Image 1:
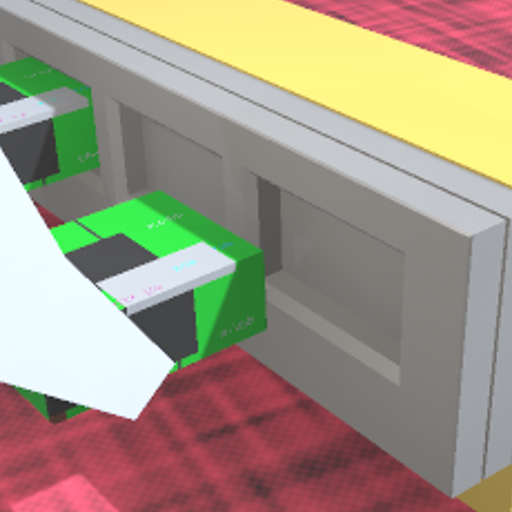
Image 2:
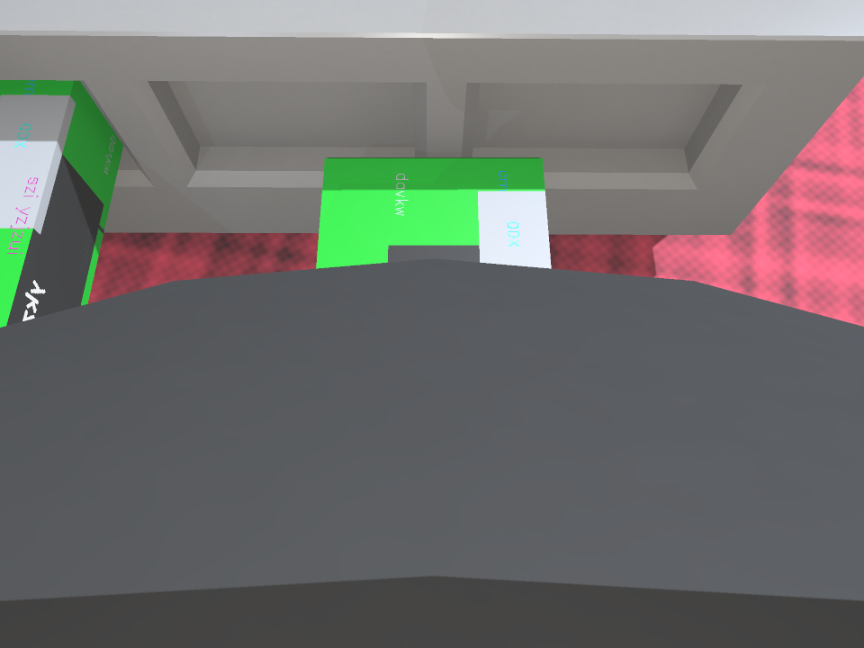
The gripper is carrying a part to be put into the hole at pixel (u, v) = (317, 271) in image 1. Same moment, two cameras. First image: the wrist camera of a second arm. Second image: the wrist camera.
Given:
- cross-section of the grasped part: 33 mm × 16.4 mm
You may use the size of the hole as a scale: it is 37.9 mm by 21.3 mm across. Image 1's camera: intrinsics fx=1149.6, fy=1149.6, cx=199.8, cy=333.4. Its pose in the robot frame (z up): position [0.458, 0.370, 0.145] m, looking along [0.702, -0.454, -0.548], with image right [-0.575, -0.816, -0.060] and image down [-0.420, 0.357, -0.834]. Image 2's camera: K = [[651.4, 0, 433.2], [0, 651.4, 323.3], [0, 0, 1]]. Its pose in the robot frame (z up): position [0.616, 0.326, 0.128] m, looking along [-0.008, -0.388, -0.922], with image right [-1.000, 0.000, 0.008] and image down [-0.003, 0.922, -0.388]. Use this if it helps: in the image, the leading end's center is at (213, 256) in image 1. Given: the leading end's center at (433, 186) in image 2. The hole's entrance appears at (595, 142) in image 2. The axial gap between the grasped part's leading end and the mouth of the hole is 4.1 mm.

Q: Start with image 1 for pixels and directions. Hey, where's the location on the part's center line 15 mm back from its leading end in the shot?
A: (147, 283)
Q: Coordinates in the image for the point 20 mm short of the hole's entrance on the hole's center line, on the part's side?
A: (223, 312)
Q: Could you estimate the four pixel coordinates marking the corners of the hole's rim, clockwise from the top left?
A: (248, 179), (395, 259), (391, 371), (252, 282)
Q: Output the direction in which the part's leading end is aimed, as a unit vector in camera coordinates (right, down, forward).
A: [0.82, -0.36, 0.45]
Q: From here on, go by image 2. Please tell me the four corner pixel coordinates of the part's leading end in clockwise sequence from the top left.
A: (329, 157), (538, 157), (525, 212), (342, 212)
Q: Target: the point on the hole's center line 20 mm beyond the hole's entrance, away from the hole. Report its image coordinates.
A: (608, 254)
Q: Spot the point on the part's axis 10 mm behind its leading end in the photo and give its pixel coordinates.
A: (433, 240)
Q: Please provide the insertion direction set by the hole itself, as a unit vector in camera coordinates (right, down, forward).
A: [0.00, -0.92, 0.39]
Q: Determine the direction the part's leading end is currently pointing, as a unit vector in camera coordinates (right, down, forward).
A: [0.00, -0.92, 0.39]
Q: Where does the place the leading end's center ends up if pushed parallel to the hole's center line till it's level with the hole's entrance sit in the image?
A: (433, 165)
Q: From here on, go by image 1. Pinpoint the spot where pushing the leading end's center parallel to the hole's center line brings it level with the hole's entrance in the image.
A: (231, 249)
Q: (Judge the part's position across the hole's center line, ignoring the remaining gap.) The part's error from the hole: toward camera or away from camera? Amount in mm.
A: Away from camera, 24.3 mm.
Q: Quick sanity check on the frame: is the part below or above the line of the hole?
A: Above
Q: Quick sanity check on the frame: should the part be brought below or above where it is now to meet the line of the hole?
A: Below
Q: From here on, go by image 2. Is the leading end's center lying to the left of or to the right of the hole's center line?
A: left
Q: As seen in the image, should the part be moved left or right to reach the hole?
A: Right
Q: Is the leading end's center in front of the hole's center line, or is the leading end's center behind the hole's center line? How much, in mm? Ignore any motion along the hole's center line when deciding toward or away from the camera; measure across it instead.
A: 2.3 mm behind
